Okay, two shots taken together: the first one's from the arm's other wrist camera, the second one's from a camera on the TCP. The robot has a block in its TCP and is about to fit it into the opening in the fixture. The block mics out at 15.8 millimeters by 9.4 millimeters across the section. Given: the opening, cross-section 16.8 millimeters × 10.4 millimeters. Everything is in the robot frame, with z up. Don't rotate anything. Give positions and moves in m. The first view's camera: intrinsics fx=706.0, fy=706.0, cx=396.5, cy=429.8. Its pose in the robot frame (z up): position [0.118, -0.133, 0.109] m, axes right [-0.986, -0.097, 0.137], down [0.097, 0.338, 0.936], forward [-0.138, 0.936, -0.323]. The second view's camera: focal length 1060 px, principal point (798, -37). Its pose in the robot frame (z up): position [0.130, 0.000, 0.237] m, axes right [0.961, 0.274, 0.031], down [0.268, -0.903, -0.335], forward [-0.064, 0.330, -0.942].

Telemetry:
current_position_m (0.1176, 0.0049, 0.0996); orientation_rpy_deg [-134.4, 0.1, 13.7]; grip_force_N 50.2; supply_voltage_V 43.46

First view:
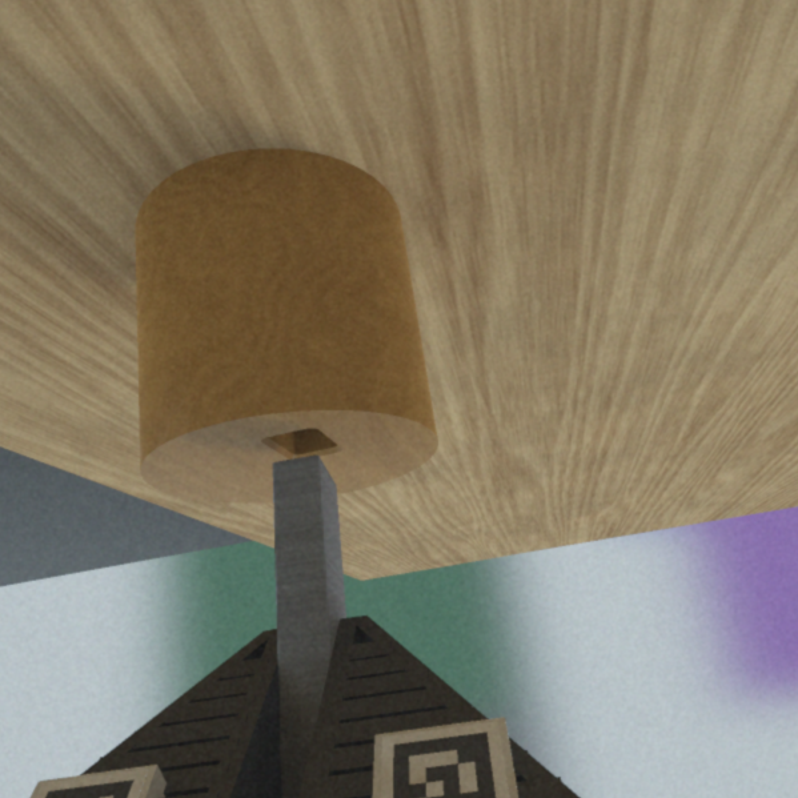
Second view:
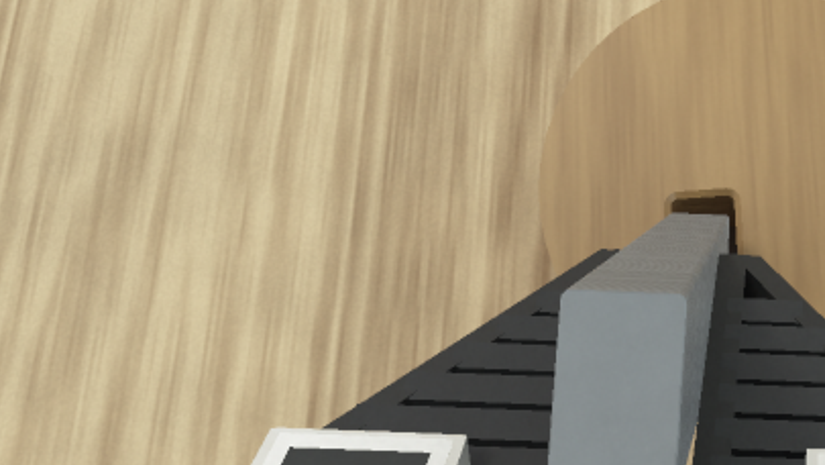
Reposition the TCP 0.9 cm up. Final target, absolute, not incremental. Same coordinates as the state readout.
(0.1176, 0.0049, 0.1086)
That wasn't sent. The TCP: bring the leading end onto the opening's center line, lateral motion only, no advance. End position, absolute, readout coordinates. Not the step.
(0.1174, 0.0082, 0.0996)
